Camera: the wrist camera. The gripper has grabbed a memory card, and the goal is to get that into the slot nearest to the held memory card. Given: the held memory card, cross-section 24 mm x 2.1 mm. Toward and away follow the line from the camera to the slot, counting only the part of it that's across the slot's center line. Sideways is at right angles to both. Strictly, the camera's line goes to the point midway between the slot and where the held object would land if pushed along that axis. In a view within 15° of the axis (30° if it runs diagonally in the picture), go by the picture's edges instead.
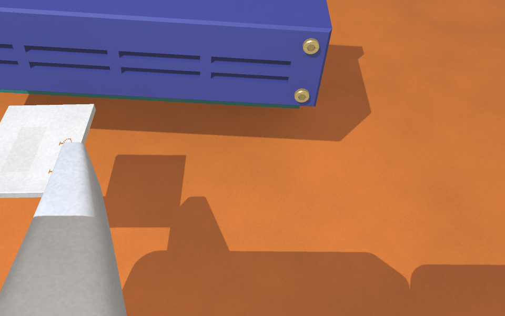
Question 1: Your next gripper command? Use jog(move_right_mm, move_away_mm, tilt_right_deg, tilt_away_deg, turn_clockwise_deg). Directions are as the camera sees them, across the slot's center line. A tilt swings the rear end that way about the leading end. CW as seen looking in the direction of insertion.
jog(0.1, 0.0, 0, 0, 6)
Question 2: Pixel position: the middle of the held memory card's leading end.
(52, 107)
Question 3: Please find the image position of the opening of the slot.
(70, 67)
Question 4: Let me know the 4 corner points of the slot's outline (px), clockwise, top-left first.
(28, 61), (109, 66), (110, 73), (30, 68)
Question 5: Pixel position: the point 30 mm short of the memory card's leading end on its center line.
(18, 188)
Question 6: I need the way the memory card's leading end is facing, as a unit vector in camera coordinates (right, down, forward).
[0.00, -0.72, 0.69]
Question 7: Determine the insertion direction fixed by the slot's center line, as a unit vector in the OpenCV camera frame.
[0.00, -0.72, 0.69]
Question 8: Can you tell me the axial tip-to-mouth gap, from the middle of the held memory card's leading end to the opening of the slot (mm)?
18.9 mm
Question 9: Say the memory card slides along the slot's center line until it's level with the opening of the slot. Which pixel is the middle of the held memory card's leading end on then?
(69, 67)
